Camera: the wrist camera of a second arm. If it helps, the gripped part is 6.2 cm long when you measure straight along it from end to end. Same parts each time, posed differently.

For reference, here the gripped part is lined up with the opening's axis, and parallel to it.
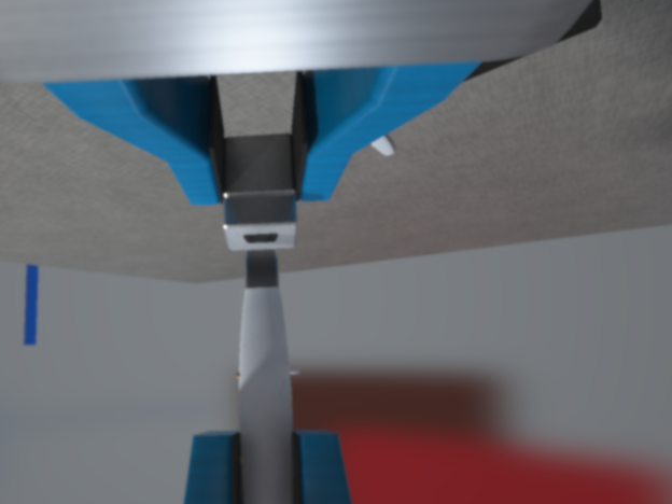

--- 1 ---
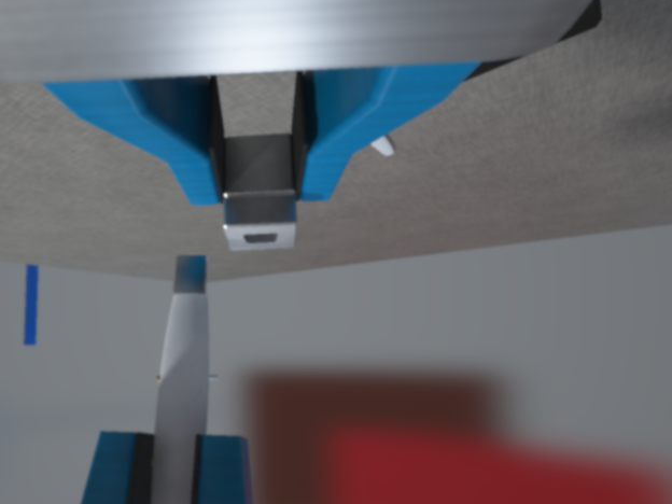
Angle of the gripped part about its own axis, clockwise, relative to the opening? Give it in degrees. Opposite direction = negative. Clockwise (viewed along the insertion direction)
0

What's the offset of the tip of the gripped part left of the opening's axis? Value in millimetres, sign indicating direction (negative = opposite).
15

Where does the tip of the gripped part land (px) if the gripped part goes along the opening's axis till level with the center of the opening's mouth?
(193, 242)

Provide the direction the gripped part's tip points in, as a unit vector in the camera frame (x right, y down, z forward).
[0.03, -0.96, 0.28]

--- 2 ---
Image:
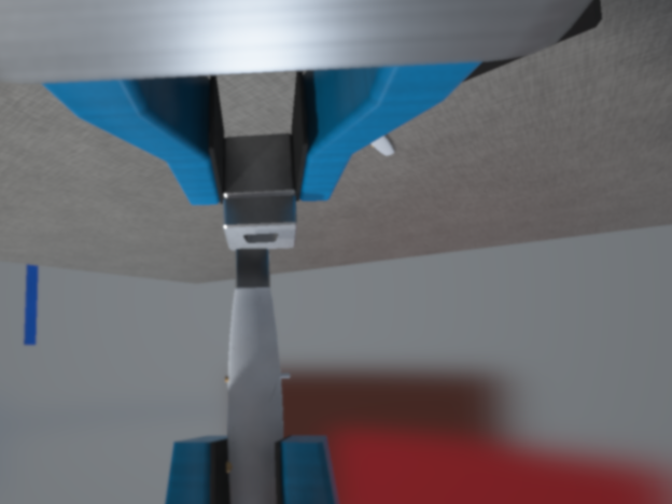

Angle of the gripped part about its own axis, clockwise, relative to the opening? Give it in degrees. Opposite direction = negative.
4

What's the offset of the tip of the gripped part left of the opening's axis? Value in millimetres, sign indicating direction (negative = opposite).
2

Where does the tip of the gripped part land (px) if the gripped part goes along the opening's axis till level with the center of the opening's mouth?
(251, 232)

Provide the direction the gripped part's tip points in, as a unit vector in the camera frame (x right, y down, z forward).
[-0.01, -0.96, 0.28]

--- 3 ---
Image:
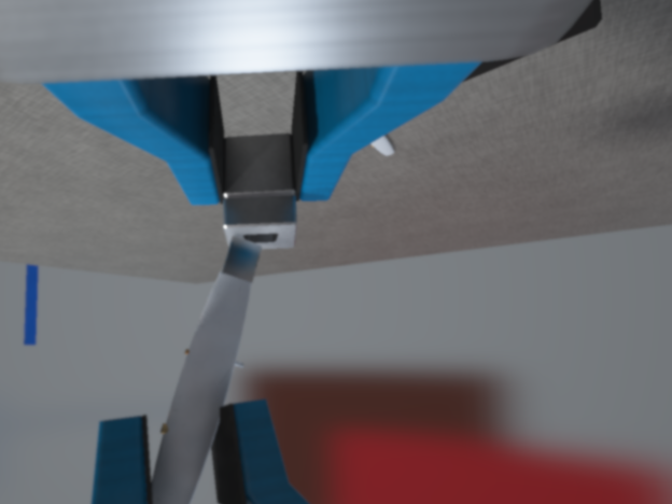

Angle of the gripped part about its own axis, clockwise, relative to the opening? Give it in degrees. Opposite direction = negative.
19

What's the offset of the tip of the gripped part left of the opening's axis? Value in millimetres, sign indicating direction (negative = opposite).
3

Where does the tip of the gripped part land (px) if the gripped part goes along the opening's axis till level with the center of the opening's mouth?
(245, 238)

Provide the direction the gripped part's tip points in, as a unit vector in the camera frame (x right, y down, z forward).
[0.27, -0.94, 0.21]

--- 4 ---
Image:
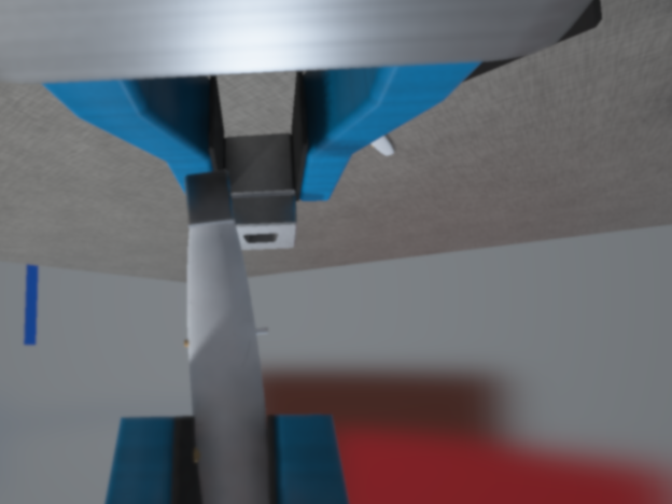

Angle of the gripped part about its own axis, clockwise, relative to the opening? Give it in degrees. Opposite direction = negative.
0

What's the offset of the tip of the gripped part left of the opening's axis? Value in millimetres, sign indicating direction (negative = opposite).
10

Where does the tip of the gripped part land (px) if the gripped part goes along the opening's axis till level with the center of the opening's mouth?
(208, 175)

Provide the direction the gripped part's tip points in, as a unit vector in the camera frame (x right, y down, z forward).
[-0.10, -0.97, 0.23]

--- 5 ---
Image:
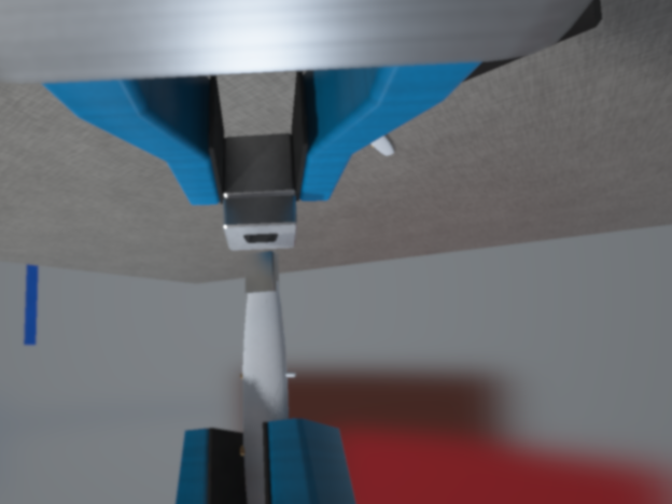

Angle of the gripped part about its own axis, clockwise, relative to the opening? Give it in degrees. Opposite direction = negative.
-24

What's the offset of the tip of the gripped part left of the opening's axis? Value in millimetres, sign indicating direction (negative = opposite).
0

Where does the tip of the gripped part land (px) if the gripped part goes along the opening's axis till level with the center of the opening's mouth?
(262, 238)

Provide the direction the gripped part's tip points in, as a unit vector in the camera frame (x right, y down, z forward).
[-0.01, -0.99, 0.12]

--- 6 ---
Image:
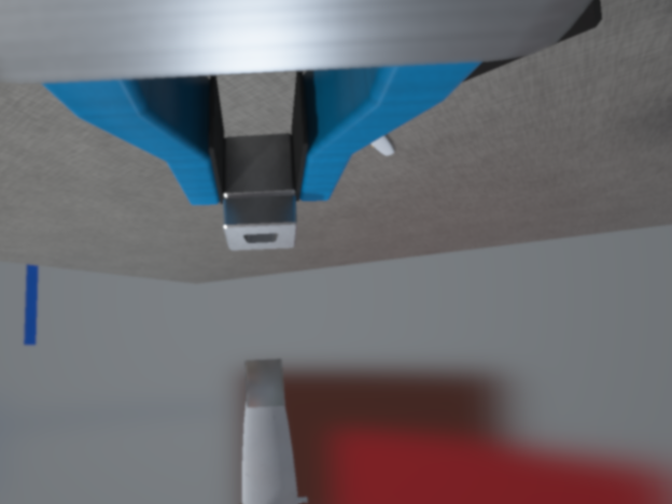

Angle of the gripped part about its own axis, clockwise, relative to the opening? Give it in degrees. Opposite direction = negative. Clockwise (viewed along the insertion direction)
6

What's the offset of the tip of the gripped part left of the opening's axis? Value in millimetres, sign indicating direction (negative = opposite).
0

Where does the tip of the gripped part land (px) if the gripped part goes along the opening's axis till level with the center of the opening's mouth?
(259, 230)

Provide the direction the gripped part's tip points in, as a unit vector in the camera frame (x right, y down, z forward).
[-0.05, -0.99, 0.15]

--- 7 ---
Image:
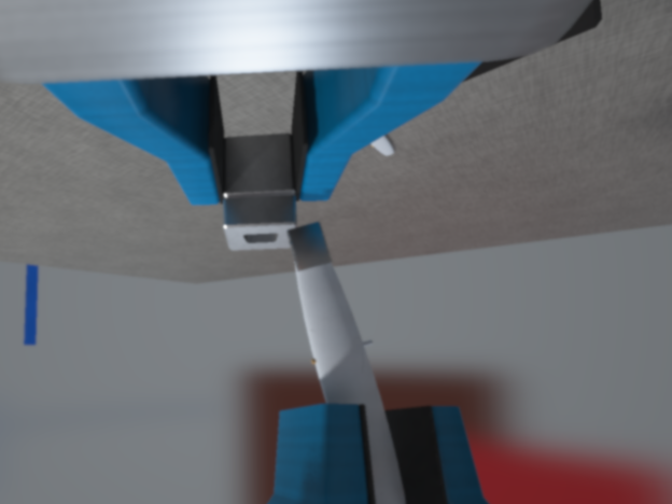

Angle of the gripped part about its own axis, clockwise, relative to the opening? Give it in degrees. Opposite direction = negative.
2

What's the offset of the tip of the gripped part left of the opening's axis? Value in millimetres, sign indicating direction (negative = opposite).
-9

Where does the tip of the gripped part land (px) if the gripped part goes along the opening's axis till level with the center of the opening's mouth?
(301, 223)

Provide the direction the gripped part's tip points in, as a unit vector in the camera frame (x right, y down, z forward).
[-0.26, -0.96, 0.11]
